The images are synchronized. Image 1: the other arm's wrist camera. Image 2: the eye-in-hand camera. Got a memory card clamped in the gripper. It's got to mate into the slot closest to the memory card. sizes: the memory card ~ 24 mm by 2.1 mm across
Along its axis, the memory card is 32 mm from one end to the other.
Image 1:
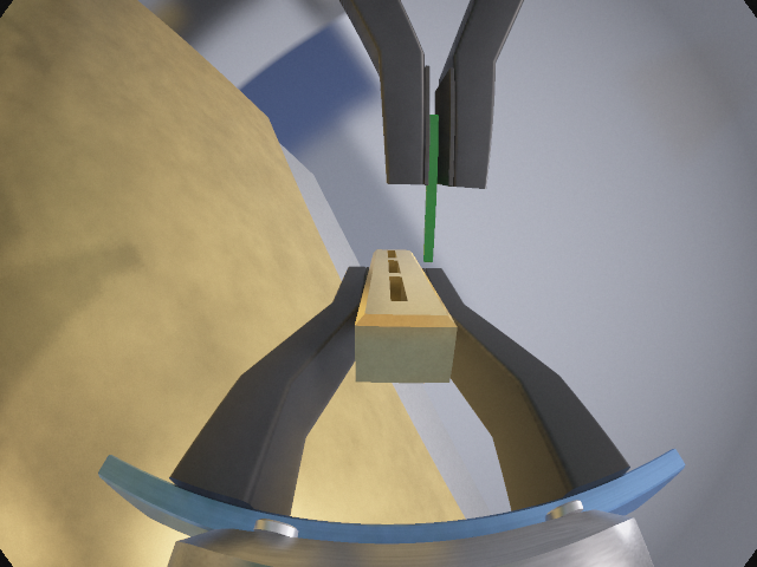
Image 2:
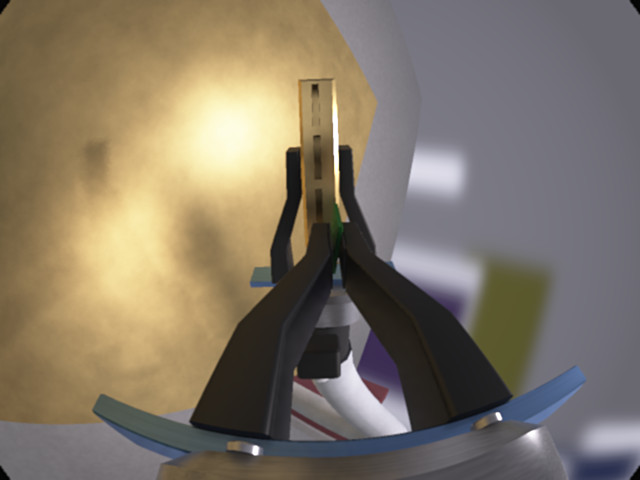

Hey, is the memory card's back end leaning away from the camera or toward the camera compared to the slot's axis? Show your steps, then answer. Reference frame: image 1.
If it were straight, the memory card would be seen about 83° from end-on
It's seen about 76° from end-on
Its back end leans 83 - 76 = 7° toward the camera, so its leading end points away from the camera
Answer: toward
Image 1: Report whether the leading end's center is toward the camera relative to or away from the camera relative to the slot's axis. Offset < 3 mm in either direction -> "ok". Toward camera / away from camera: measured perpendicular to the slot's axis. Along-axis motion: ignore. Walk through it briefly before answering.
Image 1: leading end at (427, 248), slot at (397, 287)
Image 2: leading end at (333, 223), slot at (319, 210)
Let g be the gap along the axis, d the offset away from image 1's camera, and s the offset to the right in image 1
s ≈ 7.8 mm
In image 1 it looks 10.2 mm out along the axis: 0.97 g + 0.26 d - 0.01 s = 10.2
In image 2 it looks 7.6 mm out along the axis: 0.21 g - 0.97 d + 0.09 s = 7.6
Solving: g = 11.8 mm, d = -4.6 mm
Answer: toward
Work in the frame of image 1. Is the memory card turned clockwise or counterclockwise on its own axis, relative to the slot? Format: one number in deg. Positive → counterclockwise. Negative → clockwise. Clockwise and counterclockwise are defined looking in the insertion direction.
-8
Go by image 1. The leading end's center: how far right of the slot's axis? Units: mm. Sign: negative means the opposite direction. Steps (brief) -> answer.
Leading end at (427, 248), slot at (397, 287)
Gap along the axis ≈ 11.8 mm
Pushed straight in, it lands at (425, 292)
Its miss has a component of 28.3 px right
Scale that way ≈ 3.61 px/mm
Offset = 28.3 / 3.61 = 7.8 mm
Answer: 7.8
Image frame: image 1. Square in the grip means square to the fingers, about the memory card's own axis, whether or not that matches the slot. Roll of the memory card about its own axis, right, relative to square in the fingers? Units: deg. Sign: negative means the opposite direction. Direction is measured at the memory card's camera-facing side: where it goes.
-8
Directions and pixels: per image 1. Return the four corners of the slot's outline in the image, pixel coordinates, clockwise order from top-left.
(389, 276), (401, 276), (407, 301), (390, 301)
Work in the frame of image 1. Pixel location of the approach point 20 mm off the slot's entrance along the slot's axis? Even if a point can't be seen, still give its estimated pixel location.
(399, 216)
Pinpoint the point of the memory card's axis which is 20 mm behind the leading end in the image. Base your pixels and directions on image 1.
(431, 171)
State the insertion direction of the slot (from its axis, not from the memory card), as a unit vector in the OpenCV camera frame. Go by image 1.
[-0.02, 0.97, 0.25]
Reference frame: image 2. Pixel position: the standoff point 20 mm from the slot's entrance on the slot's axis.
(319, 218)
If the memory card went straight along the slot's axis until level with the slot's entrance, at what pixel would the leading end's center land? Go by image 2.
(331, 218)
